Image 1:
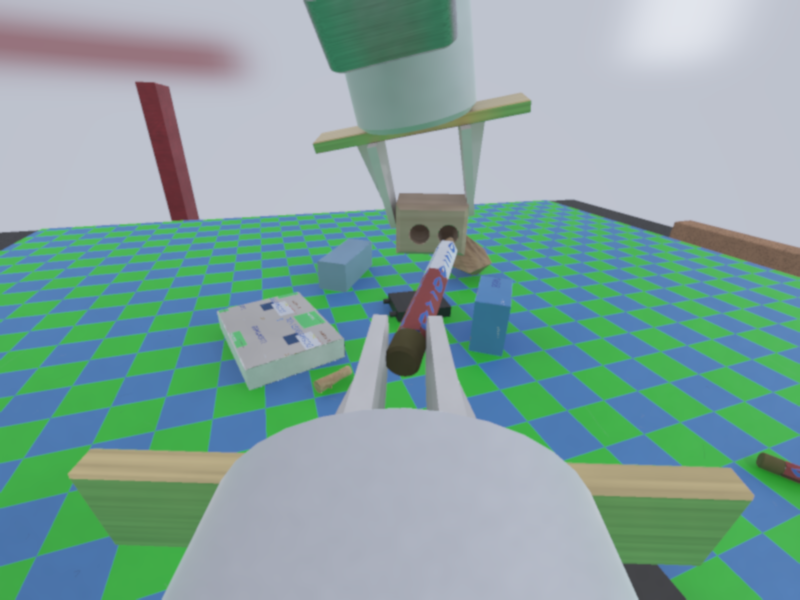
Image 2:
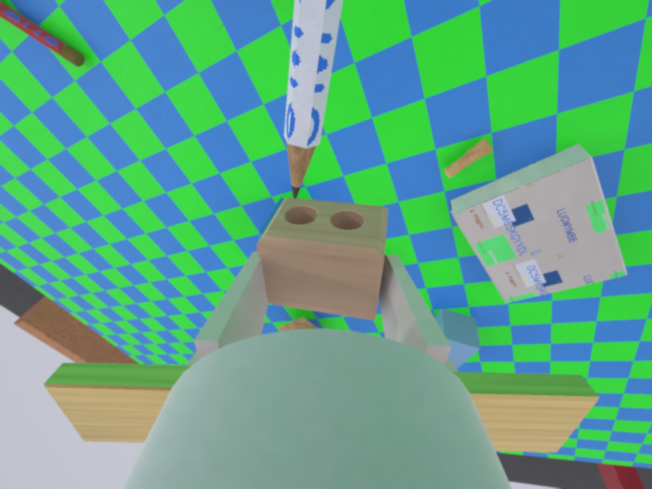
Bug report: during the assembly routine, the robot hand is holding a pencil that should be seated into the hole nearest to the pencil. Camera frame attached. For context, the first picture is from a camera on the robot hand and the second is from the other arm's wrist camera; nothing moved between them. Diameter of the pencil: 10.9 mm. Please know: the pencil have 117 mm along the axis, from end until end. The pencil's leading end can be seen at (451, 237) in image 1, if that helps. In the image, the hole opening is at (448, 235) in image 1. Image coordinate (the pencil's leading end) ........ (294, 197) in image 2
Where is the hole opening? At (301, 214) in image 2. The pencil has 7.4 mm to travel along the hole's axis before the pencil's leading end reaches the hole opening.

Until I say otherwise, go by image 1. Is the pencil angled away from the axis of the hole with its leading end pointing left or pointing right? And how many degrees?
right, 10 deg
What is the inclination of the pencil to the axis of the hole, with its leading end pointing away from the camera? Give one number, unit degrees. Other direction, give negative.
3
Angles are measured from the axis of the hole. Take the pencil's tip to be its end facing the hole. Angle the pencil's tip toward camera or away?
toward
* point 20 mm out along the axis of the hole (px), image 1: (450, 247)
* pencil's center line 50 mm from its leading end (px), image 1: (437, 272)
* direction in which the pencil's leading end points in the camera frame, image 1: [0.25, -0.46, 0.85]
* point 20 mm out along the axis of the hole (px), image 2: (296, 161)
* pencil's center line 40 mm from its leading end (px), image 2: (310, 64)
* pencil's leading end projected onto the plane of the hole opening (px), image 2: (296, 215)
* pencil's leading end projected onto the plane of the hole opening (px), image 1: (450, 233)
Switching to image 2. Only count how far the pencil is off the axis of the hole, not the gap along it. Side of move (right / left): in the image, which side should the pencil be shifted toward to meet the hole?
Right
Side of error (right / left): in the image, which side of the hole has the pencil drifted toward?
Left
